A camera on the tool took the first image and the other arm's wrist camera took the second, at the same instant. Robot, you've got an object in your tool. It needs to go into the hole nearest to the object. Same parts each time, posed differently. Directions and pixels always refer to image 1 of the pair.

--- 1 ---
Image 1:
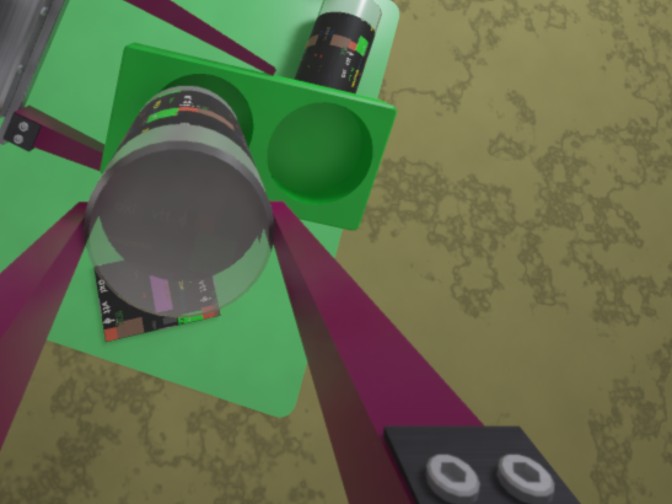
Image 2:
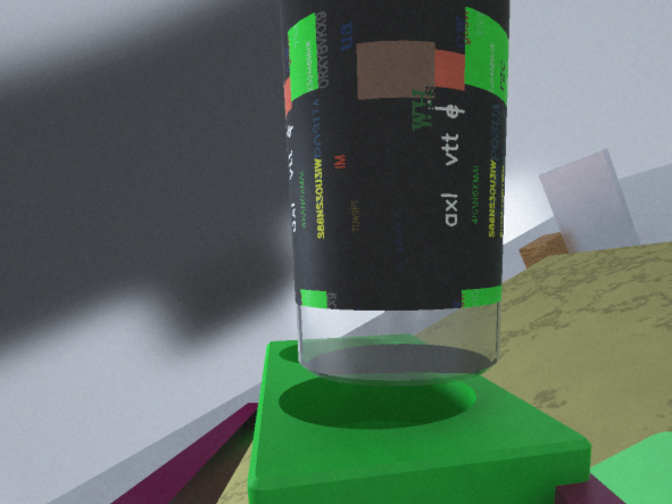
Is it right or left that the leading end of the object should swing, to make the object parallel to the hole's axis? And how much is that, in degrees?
0°
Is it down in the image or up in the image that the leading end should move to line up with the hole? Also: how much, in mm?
Up, 3.7 mm
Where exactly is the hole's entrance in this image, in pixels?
(199, 127)

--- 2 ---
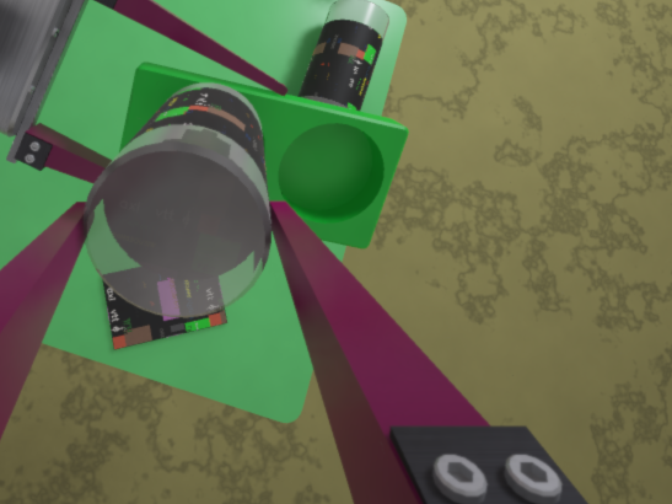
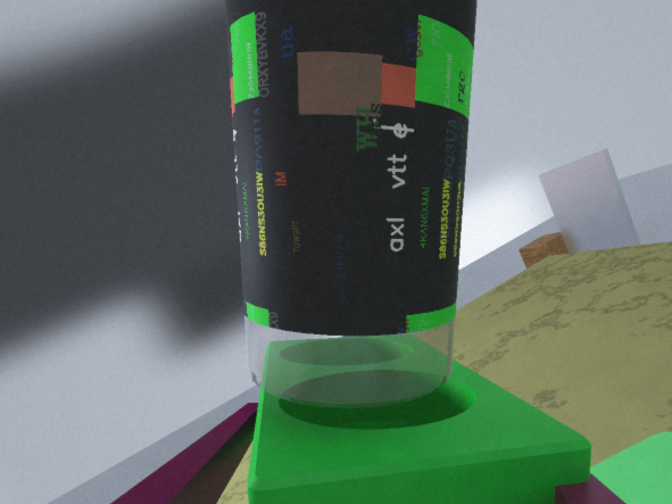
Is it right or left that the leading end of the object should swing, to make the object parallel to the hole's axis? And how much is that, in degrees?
Left, 6°
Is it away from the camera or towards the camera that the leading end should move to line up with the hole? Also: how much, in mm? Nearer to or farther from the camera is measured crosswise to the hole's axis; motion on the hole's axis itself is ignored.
Away, 9.3 mm
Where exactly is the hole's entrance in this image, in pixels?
(211, 147)
